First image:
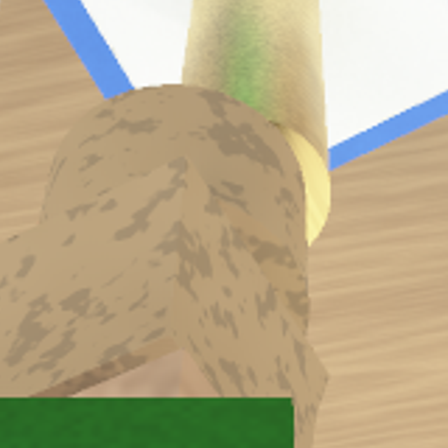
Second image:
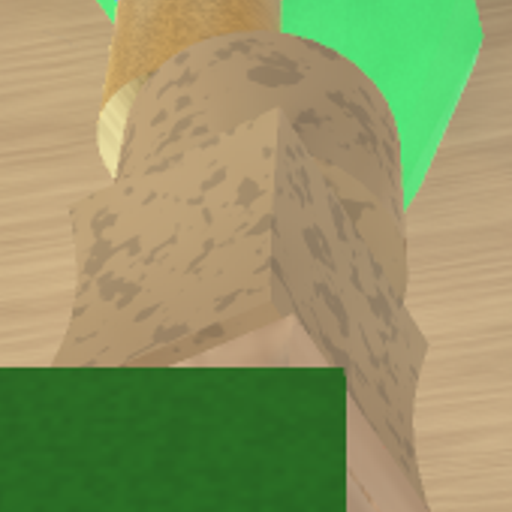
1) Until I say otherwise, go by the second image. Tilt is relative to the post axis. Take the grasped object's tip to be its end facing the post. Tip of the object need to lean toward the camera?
Yes
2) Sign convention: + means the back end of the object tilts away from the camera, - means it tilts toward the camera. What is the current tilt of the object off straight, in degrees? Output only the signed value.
-6.1
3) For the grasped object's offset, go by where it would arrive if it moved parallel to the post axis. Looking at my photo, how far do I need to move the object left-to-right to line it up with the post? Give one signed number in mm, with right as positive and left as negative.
-6 mm
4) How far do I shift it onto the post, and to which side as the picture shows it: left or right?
6 mm to the left
